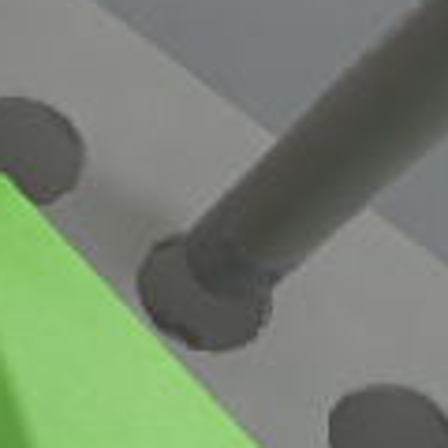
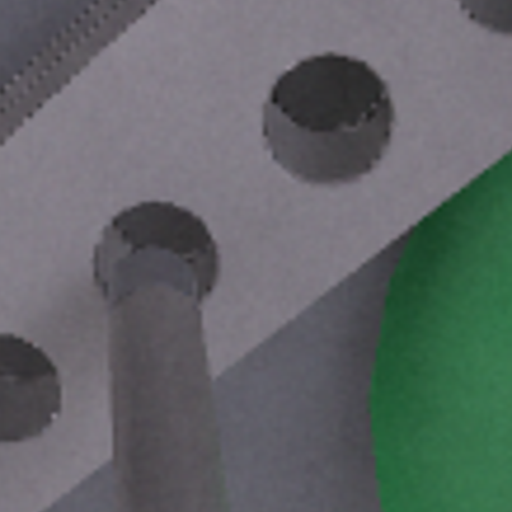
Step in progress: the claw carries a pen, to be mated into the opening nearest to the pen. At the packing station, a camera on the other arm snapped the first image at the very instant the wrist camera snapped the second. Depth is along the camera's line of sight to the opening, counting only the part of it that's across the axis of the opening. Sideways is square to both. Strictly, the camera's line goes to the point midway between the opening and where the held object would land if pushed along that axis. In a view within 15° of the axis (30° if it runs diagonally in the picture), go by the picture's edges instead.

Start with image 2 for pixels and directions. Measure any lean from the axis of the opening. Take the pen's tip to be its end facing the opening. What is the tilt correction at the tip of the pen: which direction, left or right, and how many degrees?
Right, 6.8°

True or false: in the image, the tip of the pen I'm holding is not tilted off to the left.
False
